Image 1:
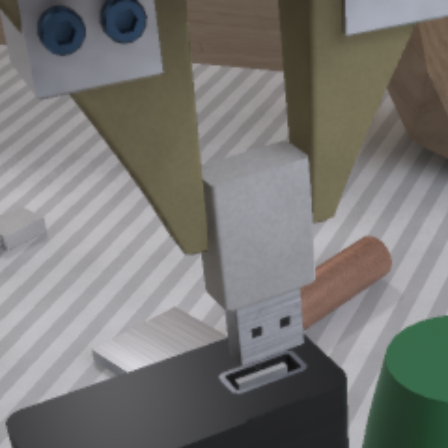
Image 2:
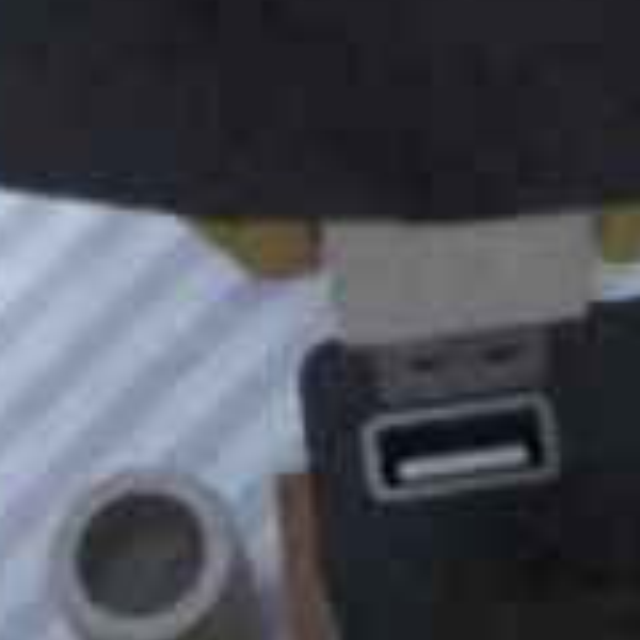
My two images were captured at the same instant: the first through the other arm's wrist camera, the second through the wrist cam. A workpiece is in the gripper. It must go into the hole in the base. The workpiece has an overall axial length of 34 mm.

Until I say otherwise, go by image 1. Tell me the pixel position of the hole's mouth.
(263, 371)
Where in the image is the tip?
(267, 349)
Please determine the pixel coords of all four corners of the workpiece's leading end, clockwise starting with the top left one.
(229, 354), (291, 331), (304, 344), (241, 367)
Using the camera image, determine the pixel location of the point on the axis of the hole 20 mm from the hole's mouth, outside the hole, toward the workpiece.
(254, 271)
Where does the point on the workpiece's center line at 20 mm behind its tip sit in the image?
(257, 243)
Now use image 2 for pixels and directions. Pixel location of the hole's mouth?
(460, 447)
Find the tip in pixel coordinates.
(459, 368)
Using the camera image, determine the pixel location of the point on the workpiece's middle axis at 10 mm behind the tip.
(457, 300)
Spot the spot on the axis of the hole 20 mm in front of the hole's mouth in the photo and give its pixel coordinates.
(454, 320)
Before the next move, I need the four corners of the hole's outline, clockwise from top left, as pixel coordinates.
(374, 428), (537, 405), (548, 467), (382, 490)
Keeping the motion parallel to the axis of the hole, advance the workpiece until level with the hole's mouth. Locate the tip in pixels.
(461, 408)
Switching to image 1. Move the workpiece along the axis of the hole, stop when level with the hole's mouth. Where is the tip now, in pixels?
(269, 381)
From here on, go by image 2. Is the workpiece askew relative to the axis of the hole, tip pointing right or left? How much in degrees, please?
1° left
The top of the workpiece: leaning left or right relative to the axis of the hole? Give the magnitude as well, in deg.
1° right
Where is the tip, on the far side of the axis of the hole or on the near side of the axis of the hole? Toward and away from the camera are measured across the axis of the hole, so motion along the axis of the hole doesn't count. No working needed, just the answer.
Far side
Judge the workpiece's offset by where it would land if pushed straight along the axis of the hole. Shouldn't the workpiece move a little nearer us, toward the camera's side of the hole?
Yes
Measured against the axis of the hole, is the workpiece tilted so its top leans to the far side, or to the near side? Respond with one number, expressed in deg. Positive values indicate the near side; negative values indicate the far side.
0
